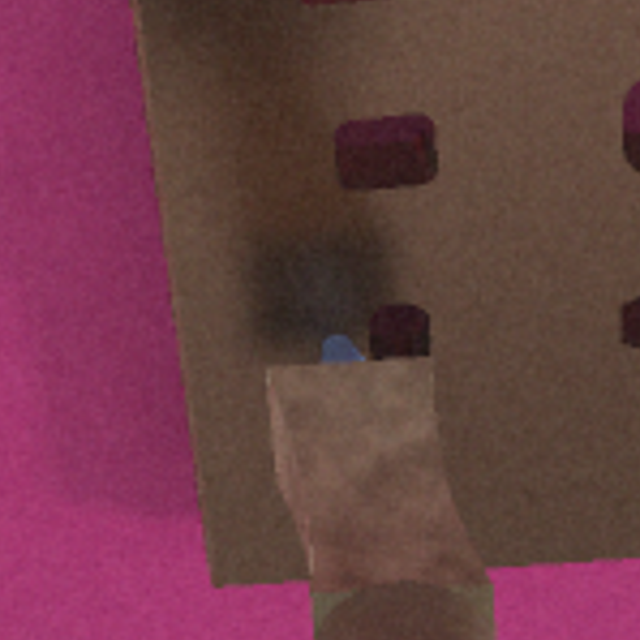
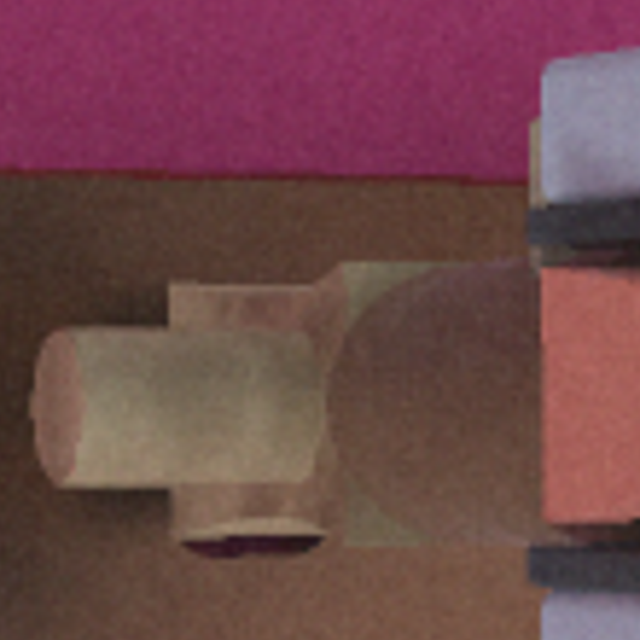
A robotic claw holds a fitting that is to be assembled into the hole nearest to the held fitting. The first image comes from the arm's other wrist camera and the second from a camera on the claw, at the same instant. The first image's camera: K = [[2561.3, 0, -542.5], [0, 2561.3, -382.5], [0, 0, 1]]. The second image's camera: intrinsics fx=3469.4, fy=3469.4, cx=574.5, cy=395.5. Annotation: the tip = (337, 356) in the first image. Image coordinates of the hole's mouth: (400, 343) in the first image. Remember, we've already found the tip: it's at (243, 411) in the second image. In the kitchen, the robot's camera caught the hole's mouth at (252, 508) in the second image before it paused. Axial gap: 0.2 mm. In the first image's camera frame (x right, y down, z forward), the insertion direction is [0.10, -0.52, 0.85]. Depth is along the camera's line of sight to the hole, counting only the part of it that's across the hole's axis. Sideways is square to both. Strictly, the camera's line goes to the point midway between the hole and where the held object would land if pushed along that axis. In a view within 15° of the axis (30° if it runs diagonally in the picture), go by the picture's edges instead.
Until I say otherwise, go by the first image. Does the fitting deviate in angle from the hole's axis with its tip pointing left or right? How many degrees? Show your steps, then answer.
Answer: Tip at (337, 356)
10 mm back along its center line: (366, 481)
If it were straight, that would be at (369, 483)
The difference has a component of 2.5 px left
At about 17.18 px/mm, that's 2.5 / 17.18 = 0.1 mm
Its tail end leans asin(0.1 / 10) = 1° that way, so its tip points right
Final answer: Right, 1°

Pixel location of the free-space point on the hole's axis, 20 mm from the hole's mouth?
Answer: (475, 612)

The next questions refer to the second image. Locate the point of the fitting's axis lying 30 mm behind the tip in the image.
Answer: (589, 399)

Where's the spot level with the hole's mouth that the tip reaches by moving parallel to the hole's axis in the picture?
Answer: (241, 411)

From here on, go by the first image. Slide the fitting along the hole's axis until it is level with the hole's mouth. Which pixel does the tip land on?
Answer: (337, 354)
